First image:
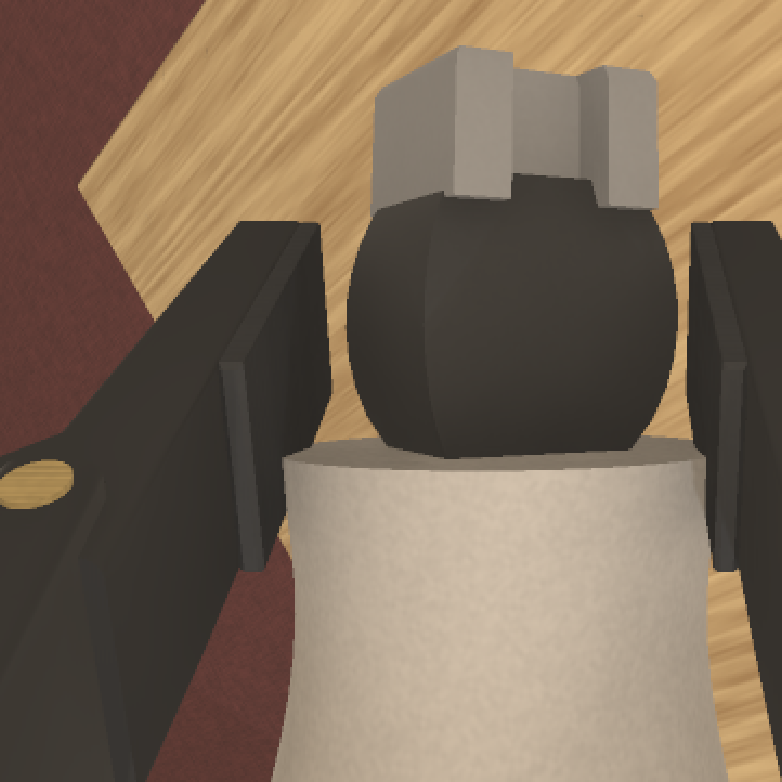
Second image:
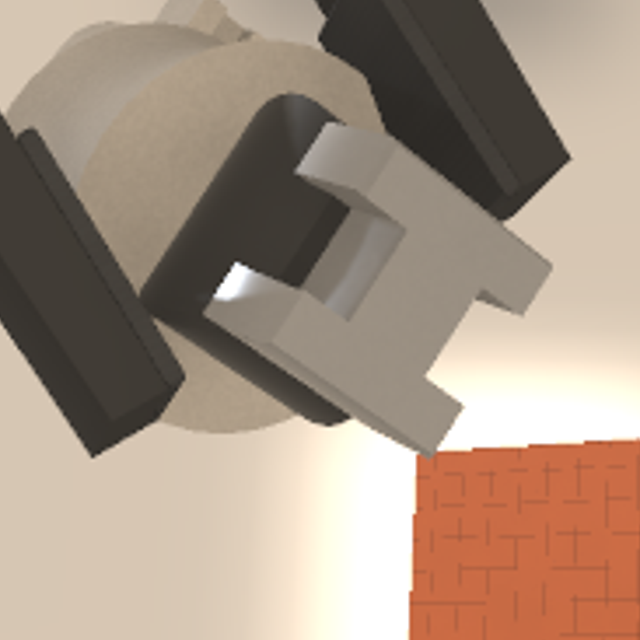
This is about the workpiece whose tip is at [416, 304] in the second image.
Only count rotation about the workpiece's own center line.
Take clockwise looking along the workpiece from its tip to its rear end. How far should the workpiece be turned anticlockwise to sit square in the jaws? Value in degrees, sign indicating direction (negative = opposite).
-30
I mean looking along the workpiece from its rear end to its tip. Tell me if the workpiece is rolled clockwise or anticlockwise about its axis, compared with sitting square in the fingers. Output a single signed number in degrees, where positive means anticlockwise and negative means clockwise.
-30
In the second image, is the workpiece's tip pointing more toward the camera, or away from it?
toward
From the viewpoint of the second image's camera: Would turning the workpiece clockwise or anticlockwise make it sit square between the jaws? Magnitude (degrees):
clockwise, 30 deg
